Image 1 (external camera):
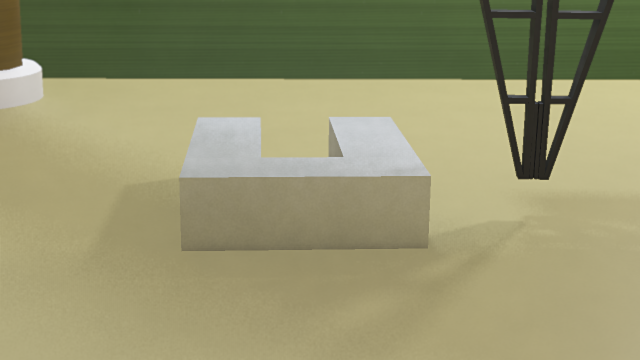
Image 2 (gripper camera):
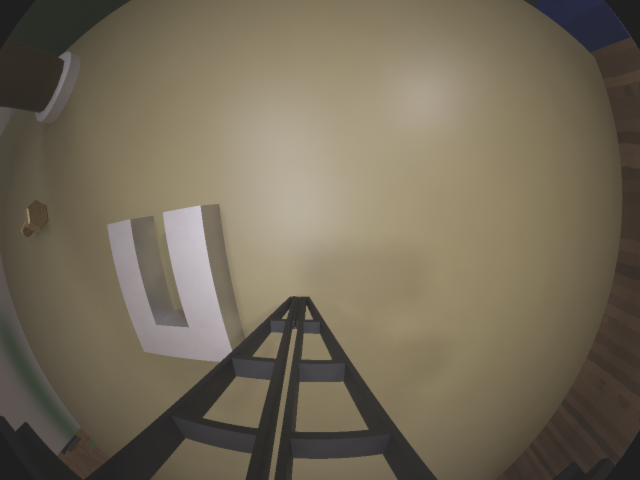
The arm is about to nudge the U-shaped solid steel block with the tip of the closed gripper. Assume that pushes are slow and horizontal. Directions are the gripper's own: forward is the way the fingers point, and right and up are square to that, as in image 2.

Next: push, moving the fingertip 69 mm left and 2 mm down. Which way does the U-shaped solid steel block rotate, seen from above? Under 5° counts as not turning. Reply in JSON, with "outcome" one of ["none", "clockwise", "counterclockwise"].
{"outcome": "none"}

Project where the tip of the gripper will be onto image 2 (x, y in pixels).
(194, 296)

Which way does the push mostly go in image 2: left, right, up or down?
left

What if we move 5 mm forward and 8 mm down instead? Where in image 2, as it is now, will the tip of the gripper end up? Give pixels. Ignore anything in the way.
(300, 307)
